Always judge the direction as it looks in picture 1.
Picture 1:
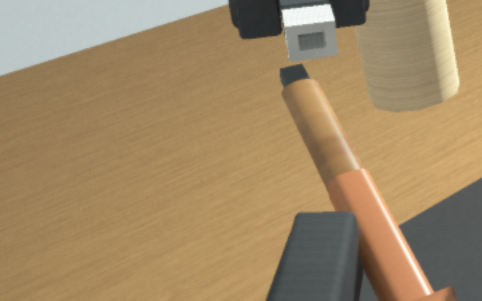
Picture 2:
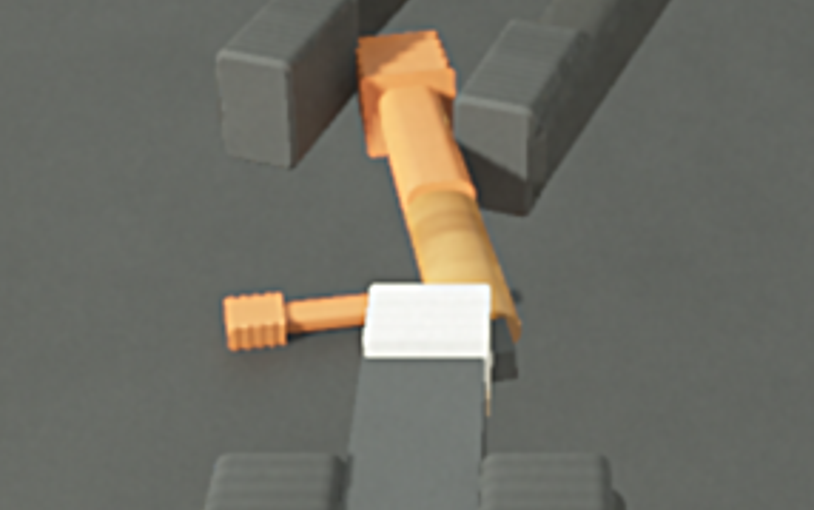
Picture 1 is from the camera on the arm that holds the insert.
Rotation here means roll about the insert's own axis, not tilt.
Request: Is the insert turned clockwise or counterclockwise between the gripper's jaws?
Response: clockwise
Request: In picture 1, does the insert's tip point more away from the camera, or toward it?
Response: away
